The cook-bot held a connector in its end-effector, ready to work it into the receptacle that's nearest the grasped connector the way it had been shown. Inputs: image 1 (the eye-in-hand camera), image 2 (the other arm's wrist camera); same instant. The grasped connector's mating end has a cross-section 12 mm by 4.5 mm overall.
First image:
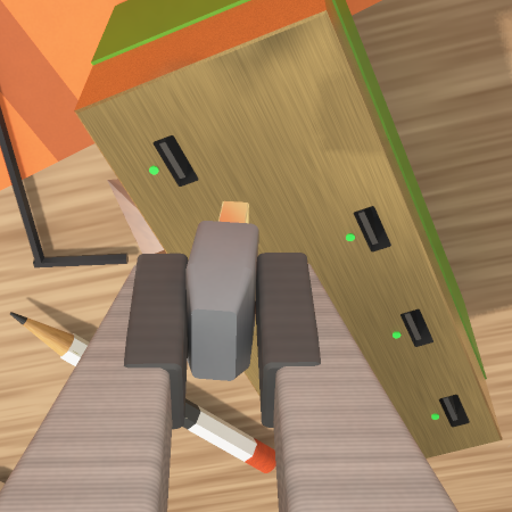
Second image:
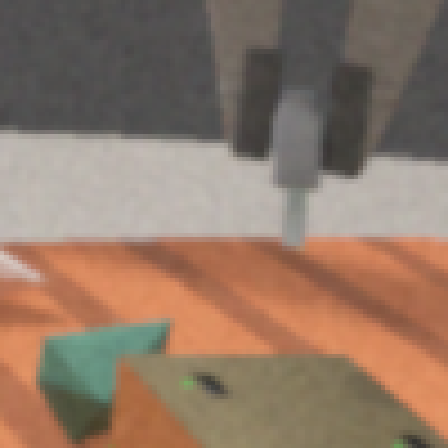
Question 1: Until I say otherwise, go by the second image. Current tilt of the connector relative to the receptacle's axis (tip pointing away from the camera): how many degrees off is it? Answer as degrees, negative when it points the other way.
-7
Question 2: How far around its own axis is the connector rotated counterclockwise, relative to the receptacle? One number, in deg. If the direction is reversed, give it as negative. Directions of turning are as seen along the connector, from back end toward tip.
-25
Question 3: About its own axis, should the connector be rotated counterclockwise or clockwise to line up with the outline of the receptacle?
Counterclockwise
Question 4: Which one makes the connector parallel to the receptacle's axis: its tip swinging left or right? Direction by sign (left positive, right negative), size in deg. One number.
+4
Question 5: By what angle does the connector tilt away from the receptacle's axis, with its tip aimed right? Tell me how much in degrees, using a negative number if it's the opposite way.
+4
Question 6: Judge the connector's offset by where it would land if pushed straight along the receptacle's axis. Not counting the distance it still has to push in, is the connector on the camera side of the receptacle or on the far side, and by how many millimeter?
On the far side, 6.1 mm.
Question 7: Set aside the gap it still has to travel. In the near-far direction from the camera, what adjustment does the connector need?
Move it nearer the camera.
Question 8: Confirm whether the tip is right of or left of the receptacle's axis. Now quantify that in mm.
13.5 mm right
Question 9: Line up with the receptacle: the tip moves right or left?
Left
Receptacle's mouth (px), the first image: [176, 161]
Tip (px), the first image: [235, 231]
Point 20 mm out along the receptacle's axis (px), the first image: [165, 220]
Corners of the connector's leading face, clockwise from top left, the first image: [222, 200], [249, 201], [247, 261], [221, 259]
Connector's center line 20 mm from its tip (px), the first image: [222, 301]
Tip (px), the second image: [293, 243]
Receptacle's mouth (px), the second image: [210, 384]
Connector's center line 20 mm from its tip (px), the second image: [297, 144]
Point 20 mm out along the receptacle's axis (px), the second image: [220, 291]
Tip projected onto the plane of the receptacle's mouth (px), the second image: [276, 384]
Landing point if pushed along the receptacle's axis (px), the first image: [240, 138]
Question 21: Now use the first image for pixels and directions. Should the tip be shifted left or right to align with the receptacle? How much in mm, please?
12.7 mm left
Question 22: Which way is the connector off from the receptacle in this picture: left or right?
right
